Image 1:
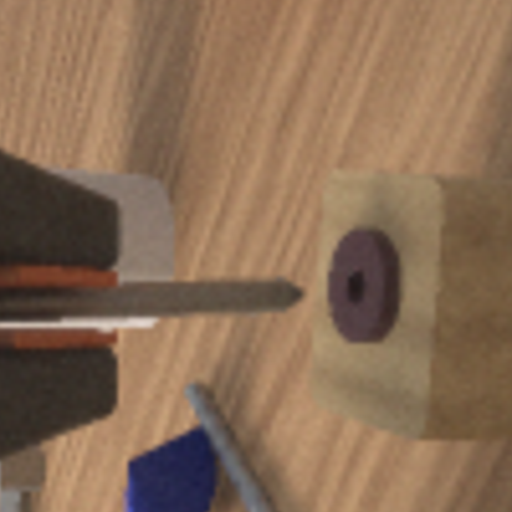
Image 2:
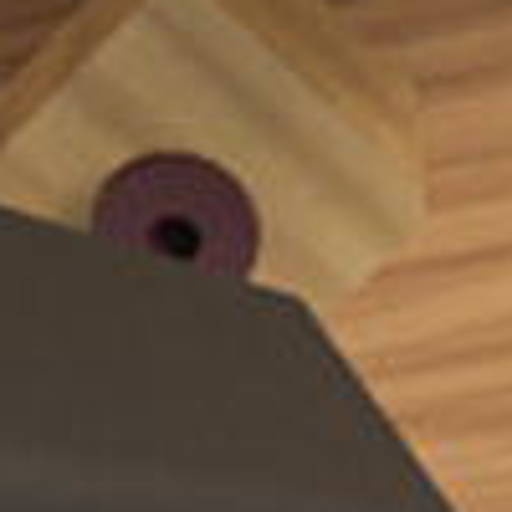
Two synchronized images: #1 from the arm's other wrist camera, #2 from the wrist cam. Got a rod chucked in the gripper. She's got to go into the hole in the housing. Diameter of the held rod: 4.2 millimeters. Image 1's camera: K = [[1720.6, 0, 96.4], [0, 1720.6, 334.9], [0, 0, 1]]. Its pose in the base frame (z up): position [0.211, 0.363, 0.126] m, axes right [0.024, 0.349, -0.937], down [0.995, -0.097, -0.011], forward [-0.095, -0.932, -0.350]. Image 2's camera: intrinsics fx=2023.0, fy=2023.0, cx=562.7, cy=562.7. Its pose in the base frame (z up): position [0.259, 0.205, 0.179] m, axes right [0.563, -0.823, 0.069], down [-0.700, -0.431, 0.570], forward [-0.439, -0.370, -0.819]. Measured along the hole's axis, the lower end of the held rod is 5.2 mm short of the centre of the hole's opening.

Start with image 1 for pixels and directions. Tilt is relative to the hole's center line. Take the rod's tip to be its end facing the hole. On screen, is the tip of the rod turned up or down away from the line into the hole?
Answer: up
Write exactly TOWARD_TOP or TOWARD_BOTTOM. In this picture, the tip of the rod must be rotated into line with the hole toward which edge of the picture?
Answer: TOWARD_BOTTOM
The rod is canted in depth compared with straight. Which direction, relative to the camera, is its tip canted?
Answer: Toward the camera
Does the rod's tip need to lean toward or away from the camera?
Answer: It needs to lean away from the camera.
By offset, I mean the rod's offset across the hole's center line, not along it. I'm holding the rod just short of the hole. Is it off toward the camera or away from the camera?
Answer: It's off away from the camera.
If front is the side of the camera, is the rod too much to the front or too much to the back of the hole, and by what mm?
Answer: Too much to the back, 3.6 mm.
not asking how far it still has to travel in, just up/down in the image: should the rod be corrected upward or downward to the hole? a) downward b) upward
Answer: b
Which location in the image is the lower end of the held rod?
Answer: [302, 294]
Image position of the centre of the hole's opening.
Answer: [355, 286]
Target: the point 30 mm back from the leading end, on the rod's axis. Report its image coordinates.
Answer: [63, 303]
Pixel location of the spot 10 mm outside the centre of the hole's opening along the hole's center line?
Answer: [280, 284]
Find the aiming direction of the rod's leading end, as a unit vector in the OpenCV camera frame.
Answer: [0.96, -0.04, 0.27]
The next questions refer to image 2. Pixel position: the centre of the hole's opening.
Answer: [174, 241]
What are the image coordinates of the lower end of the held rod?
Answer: [213, 286]
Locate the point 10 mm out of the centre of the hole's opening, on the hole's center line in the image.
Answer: [162, 297]
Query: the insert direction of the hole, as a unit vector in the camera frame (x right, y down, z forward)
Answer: [-0.07, -0.57, 0.82]
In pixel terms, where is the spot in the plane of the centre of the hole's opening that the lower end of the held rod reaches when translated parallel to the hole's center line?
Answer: [217, 257]
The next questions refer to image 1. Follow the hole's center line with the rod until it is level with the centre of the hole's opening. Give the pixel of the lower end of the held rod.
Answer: [340, 295]
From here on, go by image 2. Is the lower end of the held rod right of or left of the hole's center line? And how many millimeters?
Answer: right, 3.7 mm
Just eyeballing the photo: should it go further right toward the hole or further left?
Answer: It should go further left.
